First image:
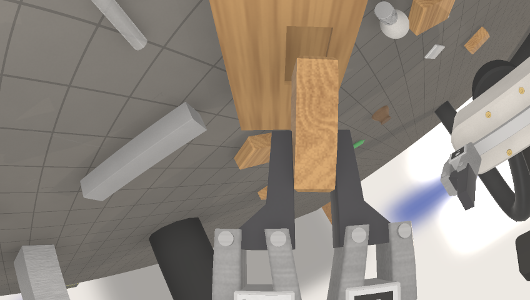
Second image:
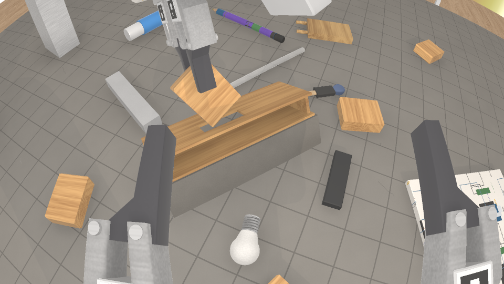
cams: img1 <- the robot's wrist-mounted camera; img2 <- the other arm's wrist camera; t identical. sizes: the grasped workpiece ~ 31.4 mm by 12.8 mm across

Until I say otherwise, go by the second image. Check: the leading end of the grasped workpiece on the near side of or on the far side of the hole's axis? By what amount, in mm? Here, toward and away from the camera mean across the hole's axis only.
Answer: 0.3 mm to the far side

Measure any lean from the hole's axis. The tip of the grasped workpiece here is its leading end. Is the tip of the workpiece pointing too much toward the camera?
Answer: No

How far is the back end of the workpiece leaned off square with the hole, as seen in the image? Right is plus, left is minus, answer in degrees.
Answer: -27°

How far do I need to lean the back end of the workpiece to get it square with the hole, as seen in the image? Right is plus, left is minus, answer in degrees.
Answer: 27°

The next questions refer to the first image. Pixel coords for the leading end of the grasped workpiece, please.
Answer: (311, 66)

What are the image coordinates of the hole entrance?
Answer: (305, 59)

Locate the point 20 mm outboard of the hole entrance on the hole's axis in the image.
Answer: (310, 102)

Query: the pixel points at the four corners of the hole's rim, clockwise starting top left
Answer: (286, 26), (333, 27), (320, 85), (284, 85)

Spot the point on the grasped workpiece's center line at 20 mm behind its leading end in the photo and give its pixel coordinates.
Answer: (310, 121)

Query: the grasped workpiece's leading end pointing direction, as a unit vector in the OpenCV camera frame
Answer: [0.02, -1.00, -0.09]

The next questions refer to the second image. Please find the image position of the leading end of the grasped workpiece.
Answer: (224, 110)

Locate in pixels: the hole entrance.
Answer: (221, 120)

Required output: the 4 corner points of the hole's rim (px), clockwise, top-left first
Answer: (197, 125), (236, 109), (245, 114), (204, 132)

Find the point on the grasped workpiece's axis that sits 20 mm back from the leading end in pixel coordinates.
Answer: (207, 93)

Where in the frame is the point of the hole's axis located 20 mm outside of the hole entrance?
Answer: (214, 96)

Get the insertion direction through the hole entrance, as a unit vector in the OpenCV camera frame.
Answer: [0.21, 0.85, 0.49]

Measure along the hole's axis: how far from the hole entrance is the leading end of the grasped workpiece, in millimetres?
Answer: 7.0 mm

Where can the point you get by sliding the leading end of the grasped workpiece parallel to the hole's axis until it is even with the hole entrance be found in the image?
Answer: (226, 118)

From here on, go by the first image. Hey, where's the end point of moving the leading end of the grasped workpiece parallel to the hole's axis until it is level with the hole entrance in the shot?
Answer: (309, 52)

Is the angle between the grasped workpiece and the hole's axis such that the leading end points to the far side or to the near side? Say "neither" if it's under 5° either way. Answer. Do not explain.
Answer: Near side

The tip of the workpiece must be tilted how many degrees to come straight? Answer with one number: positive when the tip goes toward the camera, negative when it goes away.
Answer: -27°

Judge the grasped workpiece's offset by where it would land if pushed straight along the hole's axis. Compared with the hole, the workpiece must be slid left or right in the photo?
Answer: Left

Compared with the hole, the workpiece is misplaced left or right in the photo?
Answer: Right
